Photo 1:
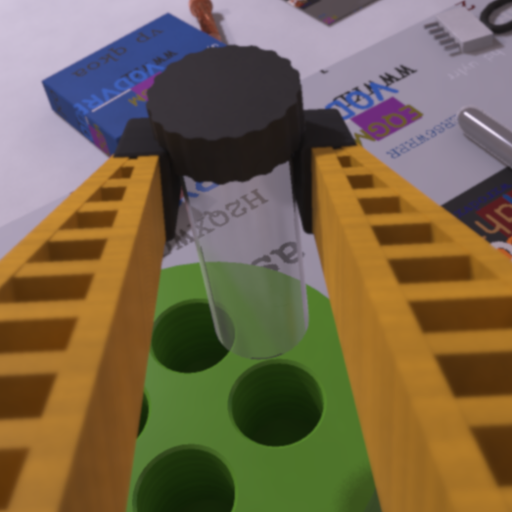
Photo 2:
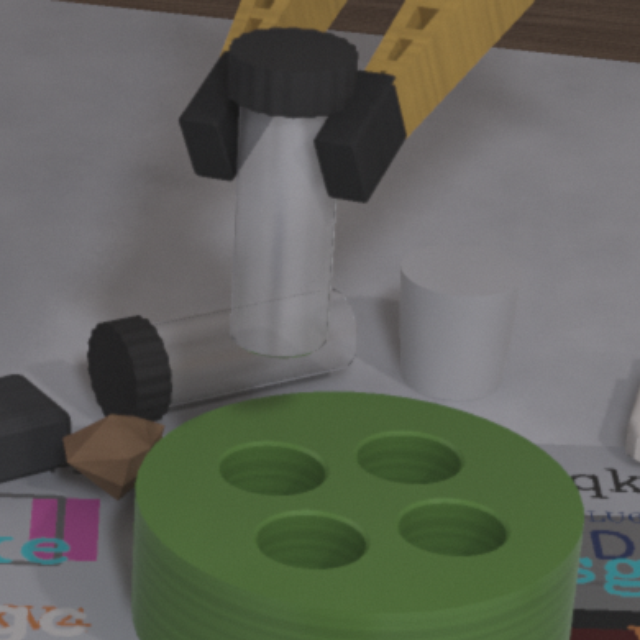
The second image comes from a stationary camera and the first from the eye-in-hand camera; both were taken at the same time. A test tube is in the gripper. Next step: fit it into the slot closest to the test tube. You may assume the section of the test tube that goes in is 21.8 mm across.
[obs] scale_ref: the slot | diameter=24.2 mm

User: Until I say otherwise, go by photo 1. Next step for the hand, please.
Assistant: Move the test tube 1 mm closer to the camera. Then push it straight in.

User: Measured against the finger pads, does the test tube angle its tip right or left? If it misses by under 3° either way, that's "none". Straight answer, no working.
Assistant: Right

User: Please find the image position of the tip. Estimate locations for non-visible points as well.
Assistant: [262, 321]

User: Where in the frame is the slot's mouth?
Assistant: [276, 401]

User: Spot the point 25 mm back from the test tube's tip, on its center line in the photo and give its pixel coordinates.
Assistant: [250, 250]

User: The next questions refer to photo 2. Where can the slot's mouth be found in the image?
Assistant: [272, 467]

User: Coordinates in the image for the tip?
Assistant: [278, 338]

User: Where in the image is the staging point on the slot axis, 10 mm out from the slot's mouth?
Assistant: [275, 429]

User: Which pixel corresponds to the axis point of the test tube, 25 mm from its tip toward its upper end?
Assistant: [284, 234]

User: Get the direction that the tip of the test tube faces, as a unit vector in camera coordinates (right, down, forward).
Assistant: [-0.06, 0.85, 0.52]

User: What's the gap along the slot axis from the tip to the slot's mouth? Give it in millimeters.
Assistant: 33 mm

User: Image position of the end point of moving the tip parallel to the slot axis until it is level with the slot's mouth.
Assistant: [270, 469]

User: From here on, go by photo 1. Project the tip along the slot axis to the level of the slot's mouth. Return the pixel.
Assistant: [276, 398]
